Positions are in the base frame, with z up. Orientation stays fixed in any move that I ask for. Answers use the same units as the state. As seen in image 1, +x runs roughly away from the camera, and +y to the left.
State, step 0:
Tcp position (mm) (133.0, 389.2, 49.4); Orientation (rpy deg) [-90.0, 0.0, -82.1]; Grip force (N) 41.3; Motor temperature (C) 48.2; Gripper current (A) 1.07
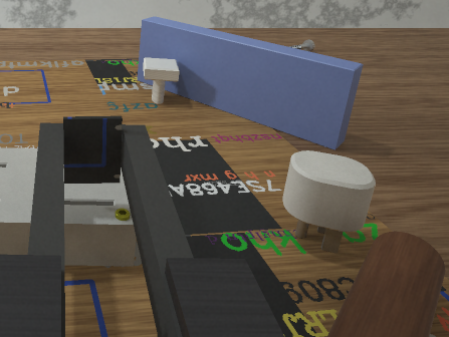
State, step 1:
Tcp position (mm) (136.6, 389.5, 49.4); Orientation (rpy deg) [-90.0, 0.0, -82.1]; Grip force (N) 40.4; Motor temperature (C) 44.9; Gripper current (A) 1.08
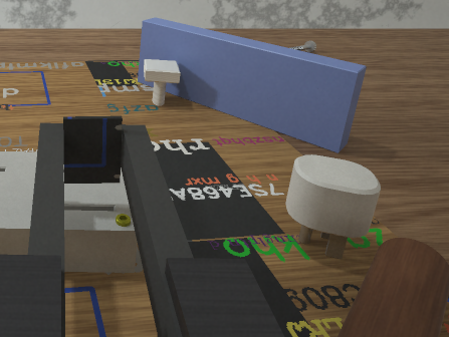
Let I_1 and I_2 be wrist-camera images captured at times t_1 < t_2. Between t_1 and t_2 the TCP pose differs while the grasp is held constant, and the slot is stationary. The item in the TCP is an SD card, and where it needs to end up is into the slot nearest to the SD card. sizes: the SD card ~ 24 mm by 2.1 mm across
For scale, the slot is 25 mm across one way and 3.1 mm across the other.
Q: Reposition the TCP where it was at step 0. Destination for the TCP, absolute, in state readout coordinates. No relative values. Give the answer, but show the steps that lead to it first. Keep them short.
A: Now at (136.6, 389.5, 49.4)
Move by (-3.6, -0.3, 0.0)
x: 136.6 - 3.6 = 133.0
y: 389.5 - 0.3 = 389.2
z: 49.4 + 0.0 = 49.4
Final answer: (133.0, 389.2, 49.4)
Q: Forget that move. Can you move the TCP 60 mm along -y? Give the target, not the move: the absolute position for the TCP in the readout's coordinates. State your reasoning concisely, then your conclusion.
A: Now at (136.6, 389.5, 49.4)
Move by (0.0, -60.0, 0.0)
x: 136.6 + 0.0 = 136.6
y: 389.5 - 60.0 = 329.5
z: 49.4 + 0.0 = 49.4
Final answer: (136.6, 329.5, 49.4)
